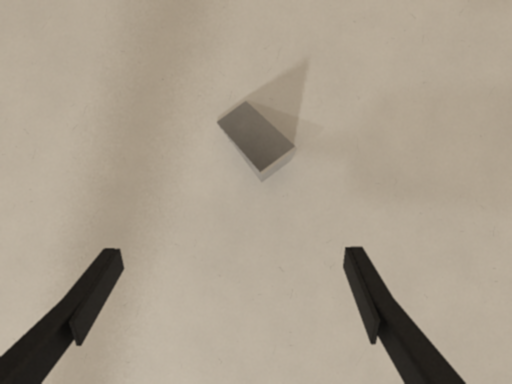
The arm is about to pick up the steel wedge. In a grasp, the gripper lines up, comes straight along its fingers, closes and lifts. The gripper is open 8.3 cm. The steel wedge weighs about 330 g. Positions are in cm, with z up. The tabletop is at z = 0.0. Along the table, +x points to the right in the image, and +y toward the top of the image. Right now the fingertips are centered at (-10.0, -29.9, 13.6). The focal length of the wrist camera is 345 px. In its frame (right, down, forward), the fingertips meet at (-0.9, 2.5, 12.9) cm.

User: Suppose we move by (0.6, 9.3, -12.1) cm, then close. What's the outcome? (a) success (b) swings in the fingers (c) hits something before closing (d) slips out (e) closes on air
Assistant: d

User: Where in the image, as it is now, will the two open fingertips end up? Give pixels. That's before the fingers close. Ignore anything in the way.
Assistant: (198, 115) and (309, 114)

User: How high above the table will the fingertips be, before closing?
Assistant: 1.5 cm

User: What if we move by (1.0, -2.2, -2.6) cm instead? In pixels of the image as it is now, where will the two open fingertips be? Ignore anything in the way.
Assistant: (166, 302) and (354, 301)

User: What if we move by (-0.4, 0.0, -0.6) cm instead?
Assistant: (120, 256) and (330, 255)

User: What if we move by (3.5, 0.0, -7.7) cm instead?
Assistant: (232, 244) and (371, 243)

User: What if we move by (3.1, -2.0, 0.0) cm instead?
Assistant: (204, 312) and (429, 310)
